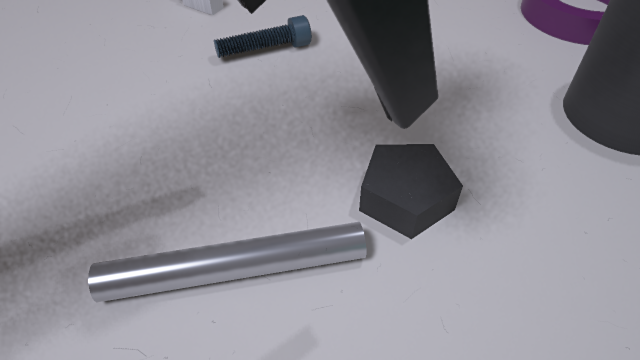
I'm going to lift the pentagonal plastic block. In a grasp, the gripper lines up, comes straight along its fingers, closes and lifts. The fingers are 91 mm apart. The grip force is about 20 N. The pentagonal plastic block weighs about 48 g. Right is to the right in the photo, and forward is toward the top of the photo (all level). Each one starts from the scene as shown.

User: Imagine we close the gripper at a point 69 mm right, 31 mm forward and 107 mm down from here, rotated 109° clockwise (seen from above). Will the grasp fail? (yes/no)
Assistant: yes

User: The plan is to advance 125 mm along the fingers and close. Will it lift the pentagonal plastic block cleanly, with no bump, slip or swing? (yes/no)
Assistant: yes

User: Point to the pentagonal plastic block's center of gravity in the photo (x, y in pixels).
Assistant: (407, 186)

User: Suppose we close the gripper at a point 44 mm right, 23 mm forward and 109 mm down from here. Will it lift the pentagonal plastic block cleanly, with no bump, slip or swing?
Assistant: Yes.

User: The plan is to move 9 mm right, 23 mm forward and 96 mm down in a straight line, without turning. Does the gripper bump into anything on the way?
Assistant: No

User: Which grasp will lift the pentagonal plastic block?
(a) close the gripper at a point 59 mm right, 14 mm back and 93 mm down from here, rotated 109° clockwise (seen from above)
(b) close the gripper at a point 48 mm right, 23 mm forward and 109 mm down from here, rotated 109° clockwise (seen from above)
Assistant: (b)
